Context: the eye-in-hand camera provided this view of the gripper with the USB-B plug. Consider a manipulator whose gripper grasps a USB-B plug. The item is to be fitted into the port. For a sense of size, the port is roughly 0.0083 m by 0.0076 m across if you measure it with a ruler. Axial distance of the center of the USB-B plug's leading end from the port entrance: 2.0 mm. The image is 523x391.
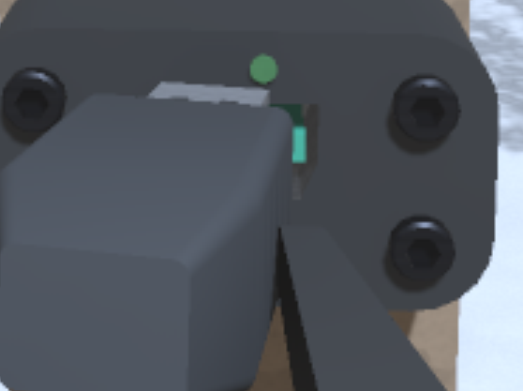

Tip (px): [214, 134]
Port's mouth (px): [262, 151]
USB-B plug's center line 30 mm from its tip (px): [121, 278]
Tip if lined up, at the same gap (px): [263, 162]
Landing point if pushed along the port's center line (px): [214, 123]
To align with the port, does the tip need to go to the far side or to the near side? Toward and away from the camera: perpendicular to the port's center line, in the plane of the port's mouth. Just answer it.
Far side
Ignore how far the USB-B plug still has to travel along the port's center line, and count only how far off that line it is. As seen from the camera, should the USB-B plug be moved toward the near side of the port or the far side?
far
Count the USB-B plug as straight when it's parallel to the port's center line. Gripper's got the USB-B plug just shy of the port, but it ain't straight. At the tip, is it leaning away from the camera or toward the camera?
Away
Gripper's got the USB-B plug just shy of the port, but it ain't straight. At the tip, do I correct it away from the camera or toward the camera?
Toward
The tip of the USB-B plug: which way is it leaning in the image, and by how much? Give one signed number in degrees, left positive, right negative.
-8°
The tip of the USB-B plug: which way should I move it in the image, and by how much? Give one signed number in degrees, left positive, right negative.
8°
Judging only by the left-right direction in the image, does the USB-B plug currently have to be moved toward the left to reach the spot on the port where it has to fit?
No
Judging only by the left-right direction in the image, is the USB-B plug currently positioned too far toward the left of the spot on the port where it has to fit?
Yes
